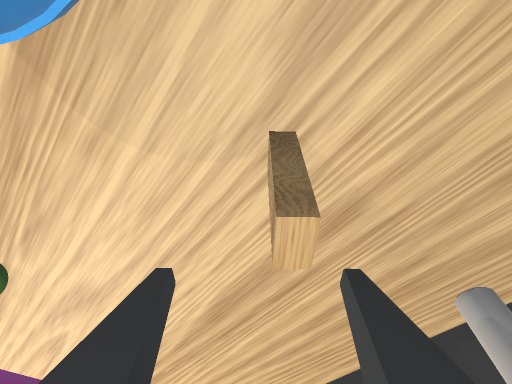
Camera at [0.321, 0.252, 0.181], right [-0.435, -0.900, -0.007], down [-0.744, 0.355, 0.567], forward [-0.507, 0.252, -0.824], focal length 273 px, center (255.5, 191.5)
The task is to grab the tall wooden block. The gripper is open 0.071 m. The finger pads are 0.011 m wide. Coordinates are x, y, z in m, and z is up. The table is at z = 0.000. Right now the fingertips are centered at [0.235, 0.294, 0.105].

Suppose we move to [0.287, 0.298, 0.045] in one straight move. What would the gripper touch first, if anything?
The tall wooden block

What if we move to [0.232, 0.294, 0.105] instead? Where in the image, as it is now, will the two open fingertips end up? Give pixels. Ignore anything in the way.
[178, 280] and [344, 281]

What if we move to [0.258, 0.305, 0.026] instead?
[170, 156] and [283, 156]

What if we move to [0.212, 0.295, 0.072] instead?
[210, 251] and [335, 252]

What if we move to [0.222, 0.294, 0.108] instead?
[190, 297] and [351, 298]
